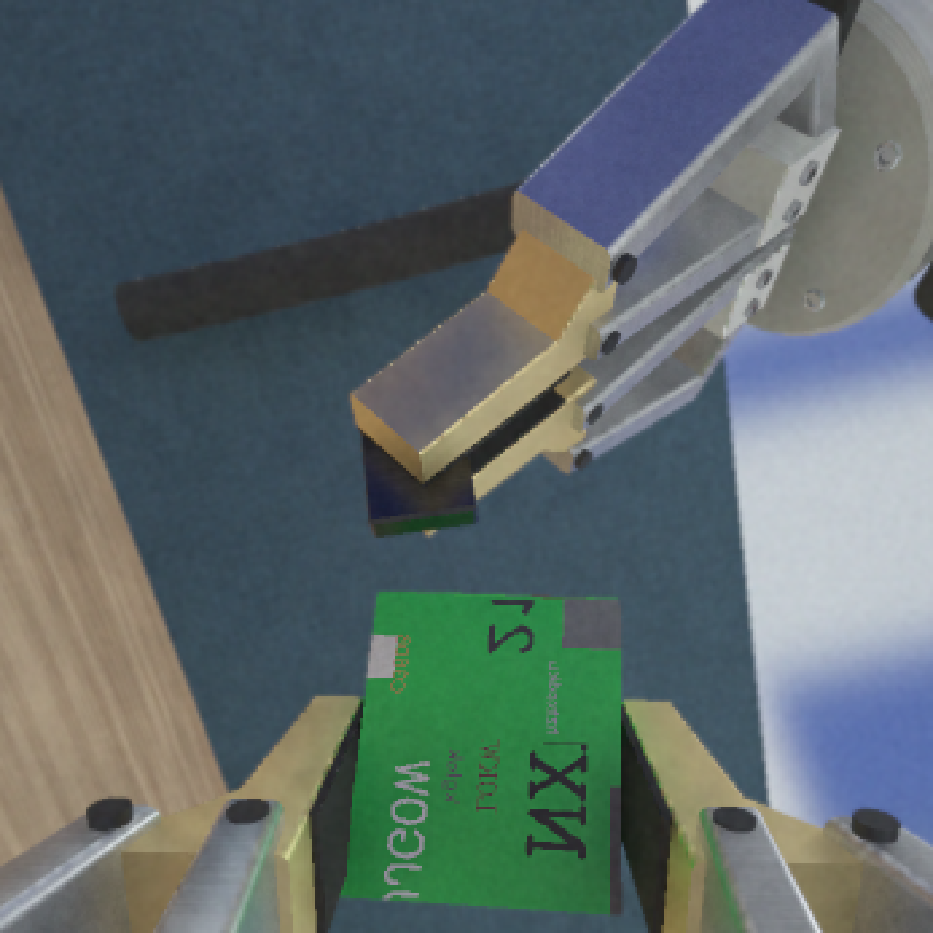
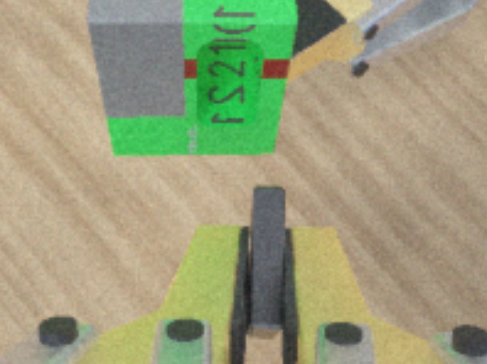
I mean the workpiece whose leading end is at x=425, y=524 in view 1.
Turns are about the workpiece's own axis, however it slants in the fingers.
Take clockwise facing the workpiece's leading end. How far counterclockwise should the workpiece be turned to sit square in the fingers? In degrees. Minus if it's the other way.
-3
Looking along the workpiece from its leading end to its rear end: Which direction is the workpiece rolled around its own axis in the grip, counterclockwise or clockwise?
Counterclockwise
